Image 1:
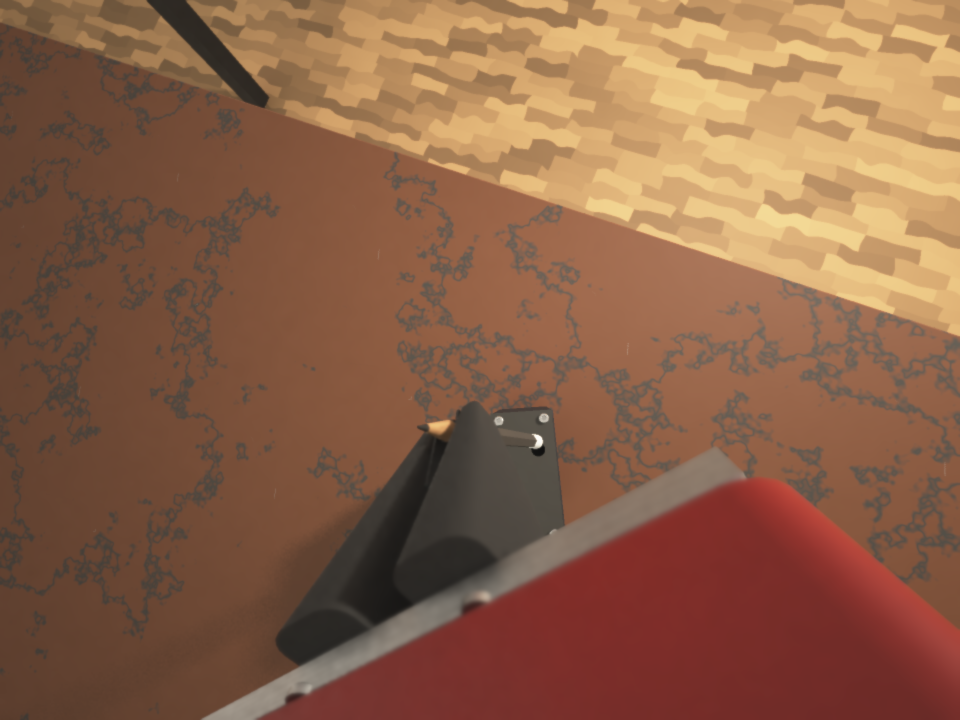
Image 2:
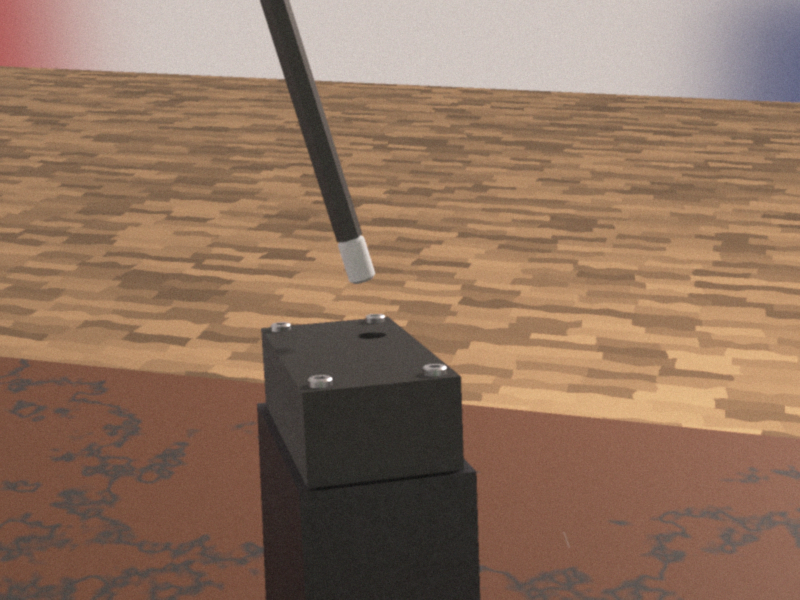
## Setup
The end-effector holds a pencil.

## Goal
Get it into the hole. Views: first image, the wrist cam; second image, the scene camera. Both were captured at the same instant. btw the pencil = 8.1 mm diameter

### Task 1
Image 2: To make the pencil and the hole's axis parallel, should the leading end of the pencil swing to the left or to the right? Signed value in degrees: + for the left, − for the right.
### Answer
14
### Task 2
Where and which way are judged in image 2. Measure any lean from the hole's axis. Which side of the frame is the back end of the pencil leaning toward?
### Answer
Left
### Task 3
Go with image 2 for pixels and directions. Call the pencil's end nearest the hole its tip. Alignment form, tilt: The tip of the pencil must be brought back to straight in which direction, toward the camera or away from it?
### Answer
The tip must be brought back 4° toward the camera.
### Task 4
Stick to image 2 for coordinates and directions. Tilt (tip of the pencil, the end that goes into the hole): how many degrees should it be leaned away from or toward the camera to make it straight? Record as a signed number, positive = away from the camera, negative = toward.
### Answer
-4°
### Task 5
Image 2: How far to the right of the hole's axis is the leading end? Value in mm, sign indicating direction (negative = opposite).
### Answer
-1.7
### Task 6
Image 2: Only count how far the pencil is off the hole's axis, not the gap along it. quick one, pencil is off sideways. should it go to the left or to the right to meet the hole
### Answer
to the right
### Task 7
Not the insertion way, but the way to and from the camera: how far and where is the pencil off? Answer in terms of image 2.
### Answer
3.8 mm too far from the camera
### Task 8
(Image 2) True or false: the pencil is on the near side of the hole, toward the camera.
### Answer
False
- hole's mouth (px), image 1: (538, 449)
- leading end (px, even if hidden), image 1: (536, 441)
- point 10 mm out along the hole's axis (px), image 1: (538, 448)
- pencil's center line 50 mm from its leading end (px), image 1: (510, 438)
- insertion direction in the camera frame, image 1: [0.14, 0.27, 0.95]
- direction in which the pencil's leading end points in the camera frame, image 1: [0.39, 0.23, 0.89]
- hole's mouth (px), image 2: (371, 335)
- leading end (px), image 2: (363, 280)
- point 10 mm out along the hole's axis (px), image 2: (370, 302)
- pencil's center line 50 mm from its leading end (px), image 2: (312, 119)
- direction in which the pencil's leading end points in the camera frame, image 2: [0.29, 0.93, 0.25]
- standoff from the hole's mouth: 16.2 mm
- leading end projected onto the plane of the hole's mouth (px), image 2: (365, 333)
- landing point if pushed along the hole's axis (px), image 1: (536, 443)
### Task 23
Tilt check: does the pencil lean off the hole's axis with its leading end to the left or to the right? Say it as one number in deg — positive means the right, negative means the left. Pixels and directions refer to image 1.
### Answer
15
